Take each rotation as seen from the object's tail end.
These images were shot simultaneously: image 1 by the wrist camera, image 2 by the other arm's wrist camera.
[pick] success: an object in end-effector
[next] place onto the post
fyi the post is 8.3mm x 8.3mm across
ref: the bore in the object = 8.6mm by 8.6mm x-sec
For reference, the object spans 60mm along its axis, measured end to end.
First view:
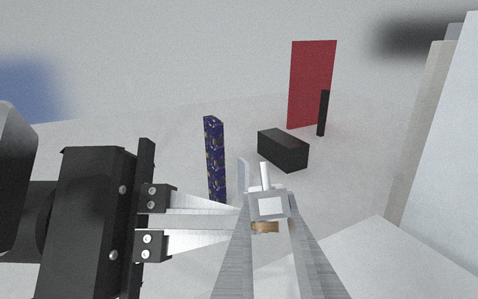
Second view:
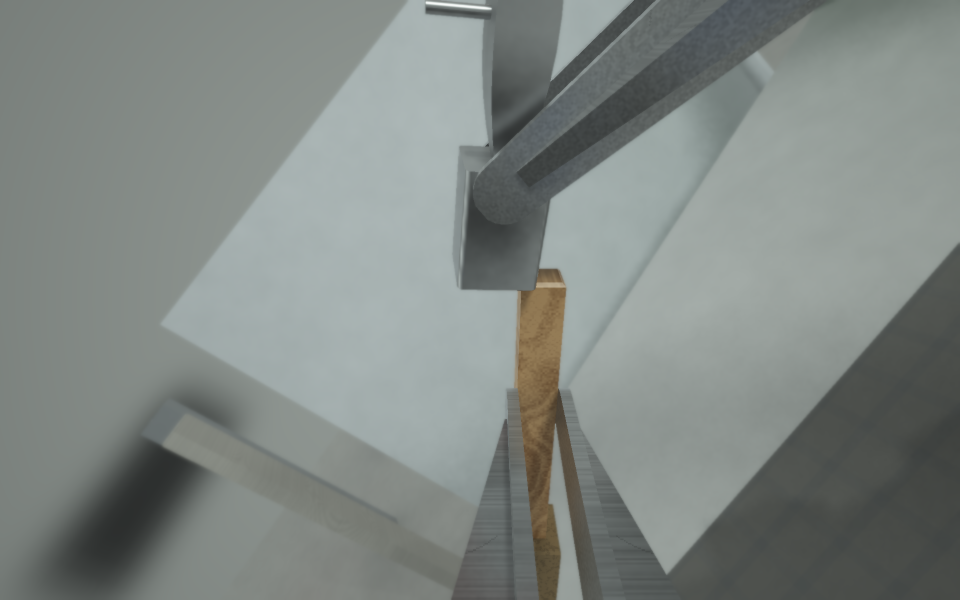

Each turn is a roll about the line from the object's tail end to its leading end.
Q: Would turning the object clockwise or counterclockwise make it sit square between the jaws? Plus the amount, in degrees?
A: 7° clockwise
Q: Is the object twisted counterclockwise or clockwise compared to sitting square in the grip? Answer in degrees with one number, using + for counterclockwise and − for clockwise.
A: 7
